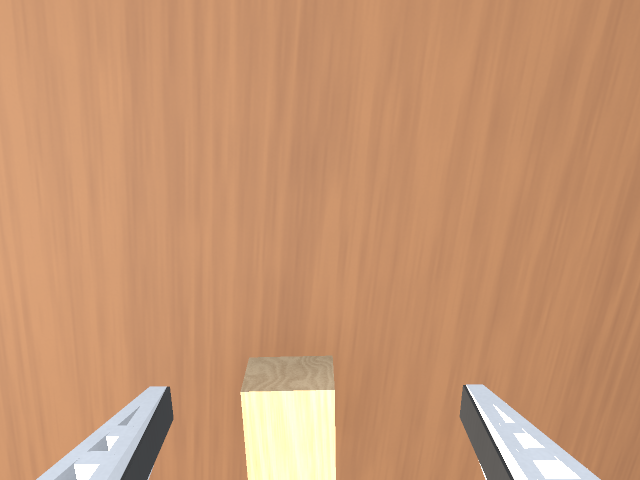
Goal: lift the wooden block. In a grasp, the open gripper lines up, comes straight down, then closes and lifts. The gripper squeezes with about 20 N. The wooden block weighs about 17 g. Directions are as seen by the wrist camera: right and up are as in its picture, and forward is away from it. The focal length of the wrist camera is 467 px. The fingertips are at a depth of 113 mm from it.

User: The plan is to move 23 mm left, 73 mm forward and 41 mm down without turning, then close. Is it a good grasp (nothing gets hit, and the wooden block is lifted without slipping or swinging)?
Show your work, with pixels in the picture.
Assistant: Open fingertips: (171, 442) and (347, 441)
Their height above the table: 7 mm
Way in: clear.
The fingers overlap it by 15 mm from their tips.
Width at the pads: 33 mm
Once gripped, the pads press on it about 5° from head-on.
Weight: about 17 g
Center of mass: (291, 417), 15 mm horizontally from the middle of where it's gripped
The pads can hold that.
Answer: Yes
